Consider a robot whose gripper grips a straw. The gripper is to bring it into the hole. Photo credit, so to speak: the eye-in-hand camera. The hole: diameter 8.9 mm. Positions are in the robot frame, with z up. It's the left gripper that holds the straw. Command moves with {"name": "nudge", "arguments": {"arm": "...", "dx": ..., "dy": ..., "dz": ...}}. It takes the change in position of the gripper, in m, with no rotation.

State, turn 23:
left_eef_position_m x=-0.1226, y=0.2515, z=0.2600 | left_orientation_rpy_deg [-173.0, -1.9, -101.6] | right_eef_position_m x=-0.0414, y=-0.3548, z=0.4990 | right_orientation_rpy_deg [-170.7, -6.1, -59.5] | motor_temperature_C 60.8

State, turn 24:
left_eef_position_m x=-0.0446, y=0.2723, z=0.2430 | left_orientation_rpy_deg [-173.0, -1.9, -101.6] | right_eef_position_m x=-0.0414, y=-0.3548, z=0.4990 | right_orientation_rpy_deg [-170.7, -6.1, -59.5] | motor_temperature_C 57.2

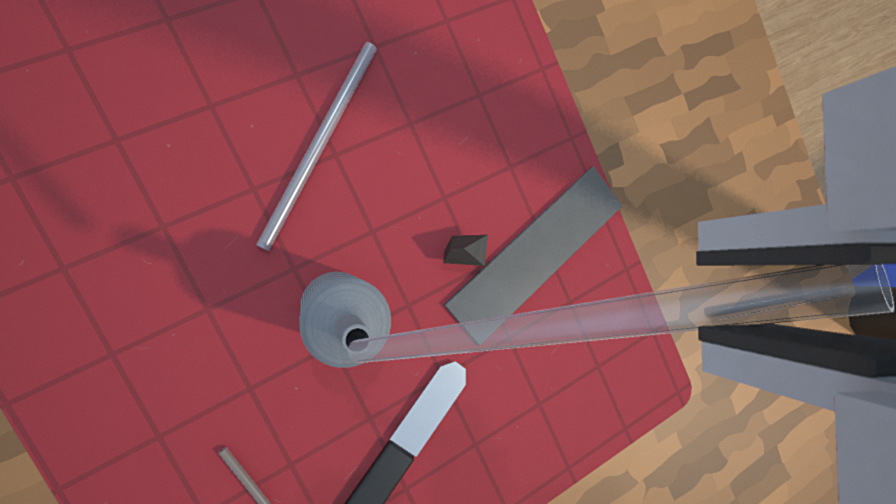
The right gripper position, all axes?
x=-0.0414, y=-0.3548, z=0.4990
